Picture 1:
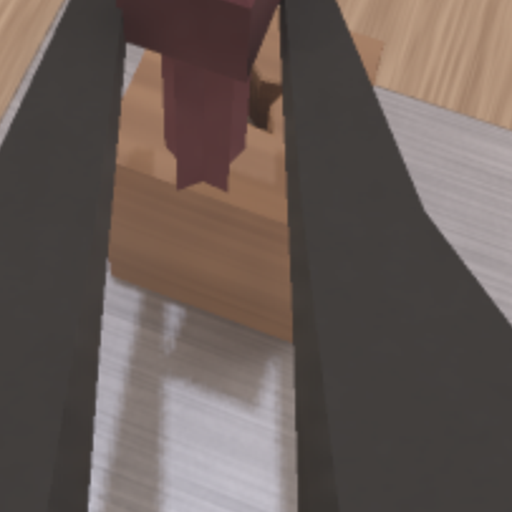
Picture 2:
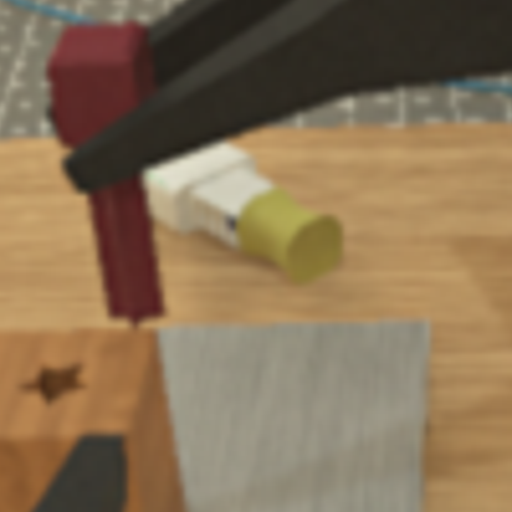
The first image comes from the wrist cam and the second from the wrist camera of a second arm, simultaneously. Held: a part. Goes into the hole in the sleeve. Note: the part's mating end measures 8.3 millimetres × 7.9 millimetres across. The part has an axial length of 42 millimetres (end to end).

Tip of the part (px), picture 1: (204, 161)
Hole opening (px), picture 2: (55, 380)
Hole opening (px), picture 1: (245, 96)
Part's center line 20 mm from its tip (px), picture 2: (118, 188)
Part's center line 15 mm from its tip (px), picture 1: (205, 90)
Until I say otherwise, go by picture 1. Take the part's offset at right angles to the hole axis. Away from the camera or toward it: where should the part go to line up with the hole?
Away from it
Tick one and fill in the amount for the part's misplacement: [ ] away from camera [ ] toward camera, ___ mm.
Toward camera, 13.2 mm
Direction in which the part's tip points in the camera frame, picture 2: [0.04, 0.82, 0.58]
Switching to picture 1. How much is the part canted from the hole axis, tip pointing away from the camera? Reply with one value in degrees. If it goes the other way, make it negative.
0
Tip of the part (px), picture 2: (139, 314)
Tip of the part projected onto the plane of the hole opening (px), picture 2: (150, 378)
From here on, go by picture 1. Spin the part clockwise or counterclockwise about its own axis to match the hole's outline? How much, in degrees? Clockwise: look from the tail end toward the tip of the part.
0°
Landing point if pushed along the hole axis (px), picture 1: (203, 204)
